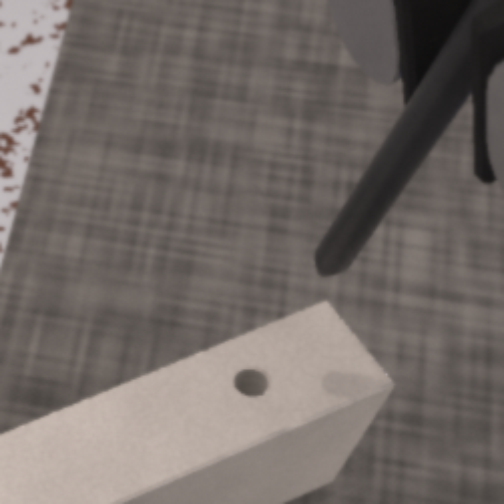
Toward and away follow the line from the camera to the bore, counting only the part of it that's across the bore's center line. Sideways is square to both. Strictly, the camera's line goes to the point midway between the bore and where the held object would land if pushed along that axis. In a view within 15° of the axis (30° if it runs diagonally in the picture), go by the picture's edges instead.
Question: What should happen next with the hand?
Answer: Swing the grasped peg's tail end 5 degrees left and 9 degrees to the far side, pivoting on its leading end. Move the grasped peg 2.7 mm left and 1.4 mm to the far side. Then push it straight in.
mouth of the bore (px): (251, 381)
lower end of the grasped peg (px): (324, 269)
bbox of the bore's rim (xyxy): [234, 367, 268, 394]
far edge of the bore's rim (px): (257, 368)
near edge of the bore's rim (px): (246, 393)
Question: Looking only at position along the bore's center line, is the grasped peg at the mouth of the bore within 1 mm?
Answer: no
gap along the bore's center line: 25.5 mm
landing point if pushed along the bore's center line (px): (266, 394)
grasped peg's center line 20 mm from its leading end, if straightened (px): (388, 133)
